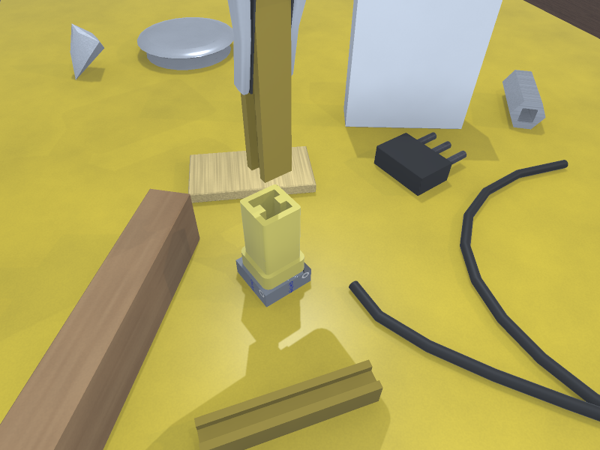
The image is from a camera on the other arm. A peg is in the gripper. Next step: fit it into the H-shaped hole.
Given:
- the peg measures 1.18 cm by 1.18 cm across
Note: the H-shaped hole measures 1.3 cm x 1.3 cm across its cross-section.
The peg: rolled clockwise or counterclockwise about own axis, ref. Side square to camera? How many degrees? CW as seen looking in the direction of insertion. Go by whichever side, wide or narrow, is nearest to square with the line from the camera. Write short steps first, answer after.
Across its tip, its midline runs from (256, 174) to (282, 162)
Square to the camera, that would run from (253, 169) to (285, 167)
So it's rolled about 32° counterclockwise
=> Counterclockwise, 32 degrees
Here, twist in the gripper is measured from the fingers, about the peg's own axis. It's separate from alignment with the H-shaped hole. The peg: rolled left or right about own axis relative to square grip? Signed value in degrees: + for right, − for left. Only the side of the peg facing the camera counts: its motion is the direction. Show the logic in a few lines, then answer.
Across its tip, its midline runs from (256, 174) to (282, 162)
Square in the fingers, that would run from (256, 174) to (282, 162)
So it's rolled about 0°
=> 0
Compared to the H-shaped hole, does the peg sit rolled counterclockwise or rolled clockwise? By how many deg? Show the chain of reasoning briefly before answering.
Across its tip, its midline runs from (256, 174) to (282, 162)
Matched to the H-shaped hole, that would run from (256, 174) to (282, 162)
So it's rolled about 0°
=> 0 degrees
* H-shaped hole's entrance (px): (270, 204)
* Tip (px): (269, 168)
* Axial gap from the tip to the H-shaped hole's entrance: 18.6 mm
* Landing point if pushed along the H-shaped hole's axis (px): (271, 205)
